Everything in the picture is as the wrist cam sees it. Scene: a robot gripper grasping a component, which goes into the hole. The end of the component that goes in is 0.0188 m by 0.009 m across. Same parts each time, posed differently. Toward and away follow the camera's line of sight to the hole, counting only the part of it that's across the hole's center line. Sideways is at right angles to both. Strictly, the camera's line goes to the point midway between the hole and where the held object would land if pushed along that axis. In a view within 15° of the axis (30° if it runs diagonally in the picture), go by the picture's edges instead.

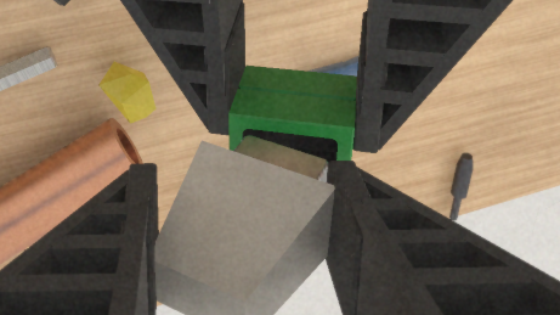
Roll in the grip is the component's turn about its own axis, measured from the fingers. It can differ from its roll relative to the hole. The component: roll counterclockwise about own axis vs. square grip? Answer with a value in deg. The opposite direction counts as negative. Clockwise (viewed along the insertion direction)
3.9

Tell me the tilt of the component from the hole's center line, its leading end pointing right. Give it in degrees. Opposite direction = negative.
16.1

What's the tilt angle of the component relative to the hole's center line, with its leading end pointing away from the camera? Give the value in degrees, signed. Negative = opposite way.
-8.7
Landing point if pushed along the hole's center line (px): [288, 151]
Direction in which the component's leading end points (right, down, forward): [0.51, -0.45, 0.73]

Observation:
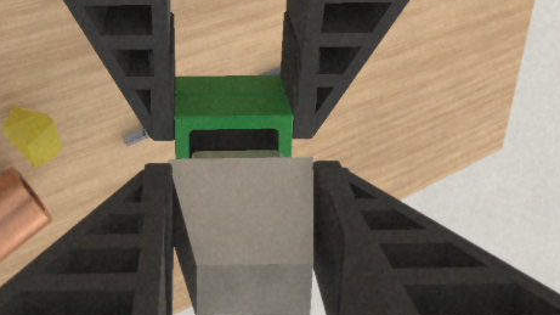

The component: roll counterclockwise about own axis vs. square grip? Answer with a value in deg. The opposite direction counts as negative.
0.0

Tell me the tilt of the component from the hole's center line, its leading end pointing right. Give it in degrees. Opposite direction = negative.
0.0

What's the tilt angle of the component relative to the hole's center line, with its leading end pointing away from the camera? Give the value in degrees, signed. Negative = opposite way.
0.0
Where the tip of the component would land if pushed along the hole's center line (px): [233, 149]
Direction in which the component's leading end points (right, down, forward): [-0.02, -0.31, 0.95]

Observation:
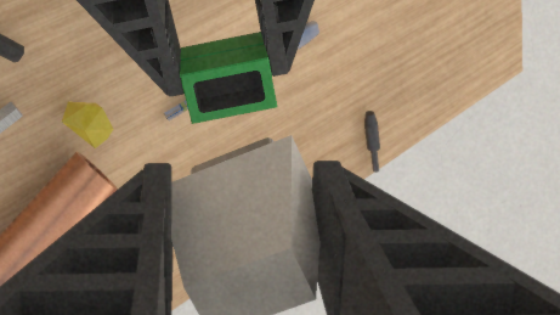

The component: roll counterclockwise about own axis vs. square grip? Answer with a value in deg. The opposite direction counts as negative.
24.2

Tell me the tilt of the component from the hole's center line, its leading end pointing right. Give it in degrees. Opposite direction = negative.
1.2

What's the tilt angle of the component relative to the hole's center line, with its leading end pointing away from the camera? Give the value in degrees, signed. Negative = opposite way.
-0.1
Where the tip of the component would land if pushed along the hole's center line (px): [225, 67]
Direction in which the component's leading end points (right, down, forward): [0.01, -0.32, 0.95]

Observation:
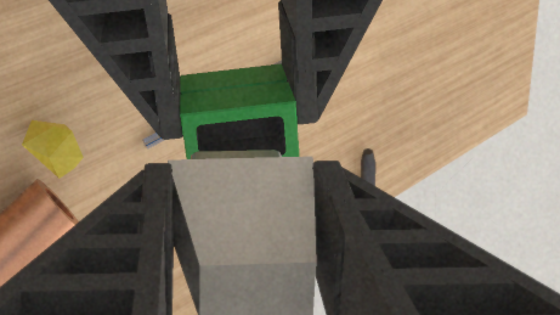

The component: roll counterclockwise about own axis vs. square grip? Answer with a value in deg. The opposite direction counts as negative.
0.0

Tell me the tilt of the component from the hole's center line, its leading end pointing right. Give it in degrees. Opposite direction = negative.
-0.9

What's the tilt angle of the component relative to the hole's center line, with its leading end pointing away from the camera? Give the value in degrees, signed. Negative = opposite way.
0.0
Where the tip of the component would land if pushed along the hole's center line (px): [231, 141]
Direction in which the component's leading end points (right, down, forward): [-0.04, -0.31, 0.95]

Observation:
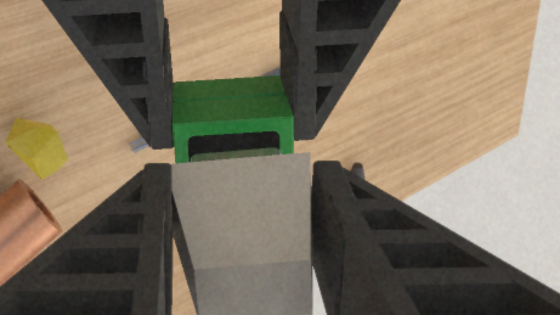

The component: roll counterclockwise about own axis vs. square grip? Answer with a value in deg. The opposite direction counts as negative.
4.6

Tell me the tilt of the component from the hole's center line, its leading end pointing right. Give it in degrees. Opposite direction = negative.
0.0

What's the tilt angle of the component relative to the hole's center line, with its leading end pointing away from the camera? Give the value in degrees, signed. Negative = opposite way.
0.0
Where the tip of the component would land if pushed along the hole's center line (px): [234, 156]
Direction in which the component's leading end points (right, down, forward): [-0.02, -0.31, 0.95]

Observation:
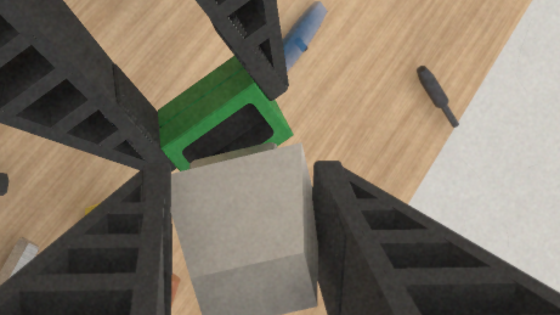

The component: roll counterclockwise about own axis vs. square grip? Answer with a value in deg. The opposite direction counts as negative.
14.3

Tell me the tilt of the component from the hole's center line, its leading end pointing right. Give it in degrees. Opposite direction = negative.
4.7

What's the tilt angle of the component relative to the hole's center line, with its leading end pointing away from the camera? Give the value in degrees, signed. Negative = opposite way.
-1.8
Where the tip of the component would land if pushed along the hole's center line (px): [229, 143]
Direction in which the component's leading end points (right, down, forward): [-0.02, -0.31, 0.95]

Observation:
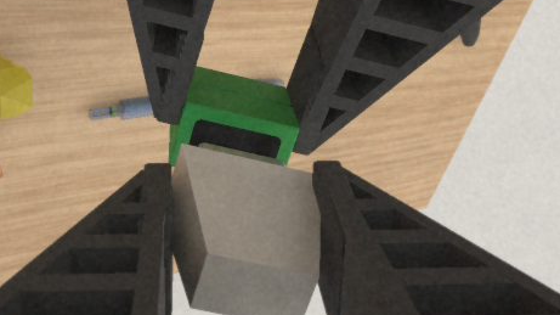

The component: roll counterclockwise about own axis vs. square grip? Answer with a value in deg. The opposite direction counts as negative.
-15.1

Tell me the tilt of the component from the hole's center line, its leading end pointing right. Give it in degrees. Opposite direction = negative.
-0.1

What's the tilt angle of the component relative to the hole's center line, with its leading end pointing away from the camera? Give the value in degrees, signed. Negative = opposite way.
0.2
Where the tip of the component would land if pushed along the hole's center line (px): [233, 147]
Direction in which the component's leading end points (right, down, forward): [-0.02, -0.31, 0.95]

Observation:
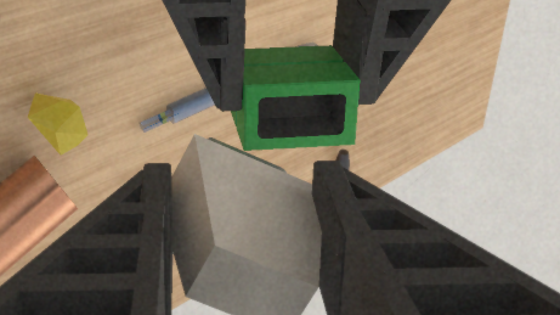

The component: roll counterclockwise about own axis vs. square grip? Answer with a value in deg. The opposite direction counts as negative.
-25.8

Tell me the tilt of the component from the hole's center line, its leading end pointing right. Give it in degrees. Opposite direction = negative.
5.3

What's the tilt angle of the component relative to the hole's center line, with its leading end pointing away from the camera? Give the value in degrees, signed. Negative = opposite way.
2.2
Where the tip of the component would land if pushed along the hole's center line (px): [230, 144]
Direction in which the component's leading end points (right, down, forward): [0.00, -0.31, 0.95]
